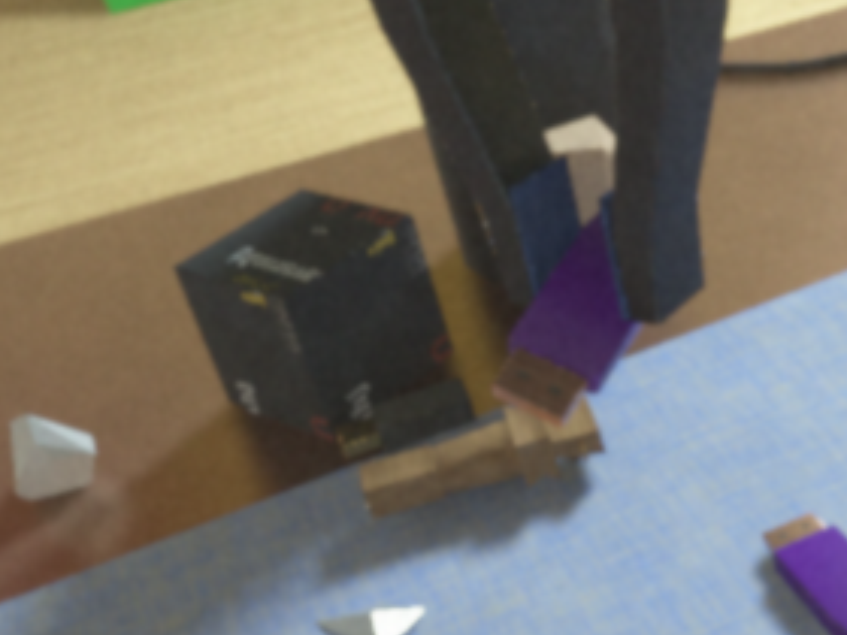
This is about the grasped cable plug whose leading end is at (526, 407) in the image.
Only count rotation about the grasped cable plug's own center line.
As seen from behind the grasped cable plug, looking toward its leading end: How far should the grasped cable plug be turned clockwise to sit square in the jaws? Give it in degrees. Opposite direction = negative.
27.4
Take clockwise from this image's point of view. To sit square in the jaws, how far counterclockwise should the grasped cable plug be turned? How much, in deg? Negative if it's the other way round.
27.4
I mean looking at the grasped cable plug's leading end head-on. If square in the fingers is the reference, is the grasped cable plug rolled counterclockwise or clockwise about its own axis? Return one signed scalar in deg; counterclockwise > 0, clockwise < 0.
-27.4
